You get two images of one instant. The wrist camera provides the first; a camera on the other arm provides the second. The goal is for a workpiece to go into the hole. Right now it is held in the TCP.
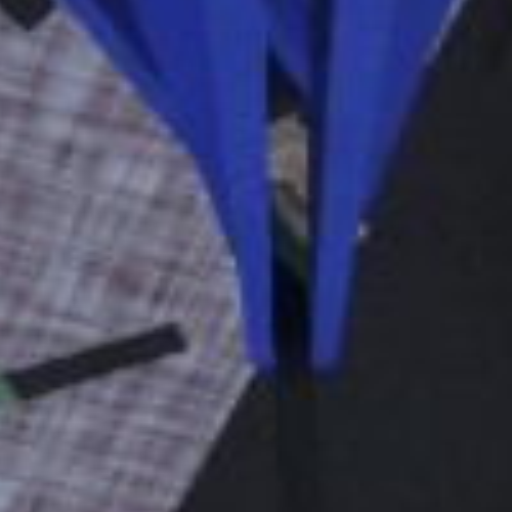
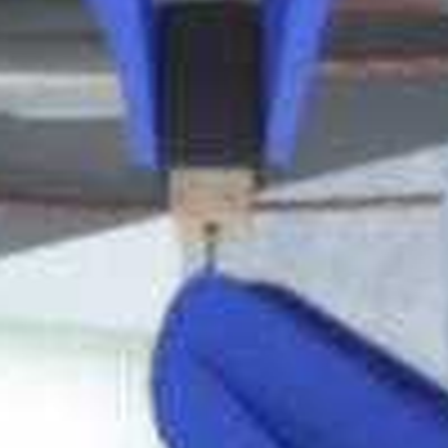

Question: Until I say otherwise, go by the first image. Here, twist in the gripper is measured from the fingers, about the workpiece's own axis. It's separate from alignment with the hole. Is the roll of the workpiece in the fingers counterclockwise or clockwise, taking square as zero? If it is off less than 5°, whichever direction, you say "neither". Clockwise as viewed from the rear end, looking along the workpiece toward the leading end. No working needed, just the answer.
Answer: counterclockwise
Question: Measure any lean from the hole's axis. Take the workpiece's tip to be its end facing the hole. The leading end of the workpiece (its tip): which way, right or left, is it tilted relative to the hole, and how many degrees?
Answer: Right, 4°
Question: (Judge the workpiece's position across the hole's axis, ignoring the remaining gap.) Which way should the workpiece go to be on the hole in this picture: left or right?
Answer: right
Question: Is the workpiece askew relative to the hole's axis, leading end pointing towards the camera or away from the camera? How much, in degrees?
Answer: towards, 9°
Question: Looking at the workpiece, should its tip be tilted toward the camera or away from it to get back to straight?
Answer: away
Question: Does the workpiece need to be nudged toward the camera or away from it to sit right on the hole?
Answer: Away from it
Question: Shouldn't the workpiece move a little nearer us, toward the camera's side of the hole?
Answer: No
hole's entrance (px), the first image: (298,209)
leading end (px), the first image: (286,201)
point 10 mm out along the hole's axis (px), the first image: (307,271)
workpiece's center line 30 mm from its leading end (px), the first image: (297,439)
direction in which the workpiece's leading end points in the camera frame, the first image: [-0.06, -0.84, 0.54]
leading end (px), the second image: (212,238)
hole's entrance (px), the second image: (211,229)
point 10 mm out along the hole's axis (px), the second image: (213,319)
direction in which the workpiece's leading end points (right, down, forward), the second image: [0.11, -0.99, 0.08]
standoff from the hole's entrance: 1.5 mm
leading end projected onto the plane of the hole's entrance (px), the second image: (212,225)
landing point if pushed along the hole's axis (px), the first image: (285,192)
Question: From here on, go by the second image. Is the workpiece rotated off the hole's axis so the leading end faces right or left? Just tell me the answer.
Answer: right
